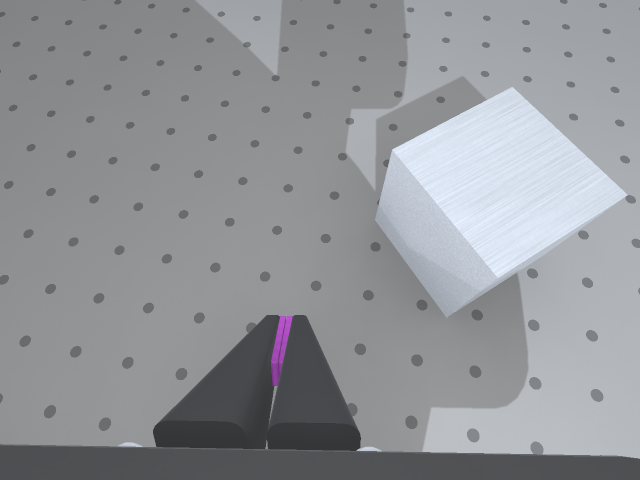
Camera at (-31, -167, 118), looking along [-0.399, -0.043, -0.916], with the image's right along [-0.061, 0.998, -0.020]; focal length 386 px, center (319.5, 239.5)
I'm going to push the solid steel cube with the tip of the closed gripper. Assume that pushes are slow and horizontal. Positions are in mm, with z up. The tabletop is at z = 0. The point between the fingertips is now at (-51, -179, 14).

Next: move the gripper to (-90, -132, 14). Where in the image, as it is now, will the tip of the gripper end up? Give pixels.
(452, 203)

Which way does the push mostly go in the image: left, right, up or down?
right

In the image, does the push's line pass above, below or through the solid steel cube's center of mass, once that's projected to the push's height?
Above it

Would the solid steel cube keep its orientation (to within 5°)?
No.

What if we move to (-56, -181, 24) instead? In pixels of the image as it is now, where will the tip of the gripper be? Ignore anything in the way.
(276, 297)

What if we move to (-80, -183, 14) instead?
(281, 226)

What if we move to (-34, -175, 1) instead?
(299, 393)
